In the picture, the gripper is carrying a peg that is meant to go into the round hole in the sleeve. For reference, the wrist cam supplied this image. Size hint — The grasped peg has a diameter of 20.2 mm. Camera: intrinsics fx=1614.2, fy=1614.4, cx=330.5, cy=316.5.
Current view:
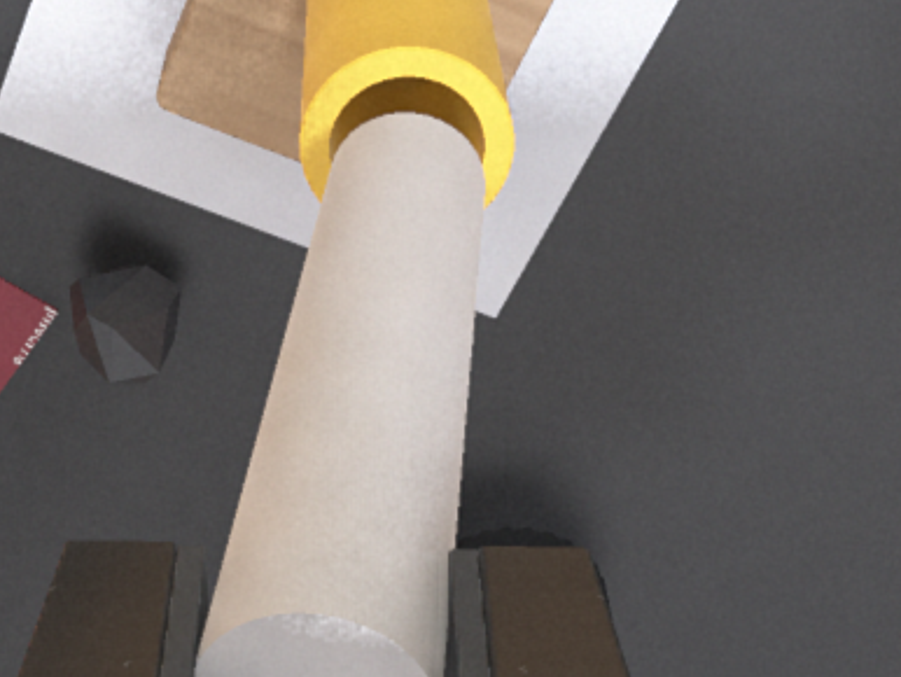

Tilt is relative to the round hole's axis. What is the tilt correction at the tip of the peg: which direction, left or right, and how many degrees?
Left, 6°

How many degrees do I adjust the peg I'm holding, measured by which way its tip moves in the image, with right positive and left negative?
-6°
